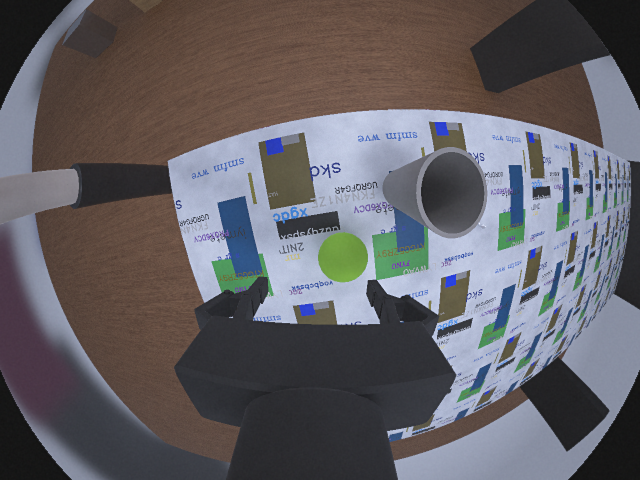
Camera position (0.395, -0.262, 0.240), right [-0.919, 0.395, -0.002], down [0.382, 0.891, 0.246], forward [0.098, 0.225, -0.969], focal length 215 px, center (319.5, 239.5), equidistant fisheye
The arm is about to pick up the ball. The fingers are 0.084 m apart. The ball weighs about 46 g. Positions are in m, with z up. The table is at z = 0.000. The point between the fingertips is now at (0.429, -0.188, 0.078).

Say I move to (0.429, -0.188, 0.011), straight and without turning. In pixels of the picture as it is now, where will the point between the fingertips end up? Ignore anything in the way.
(318, 259)

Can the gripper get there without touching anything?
No
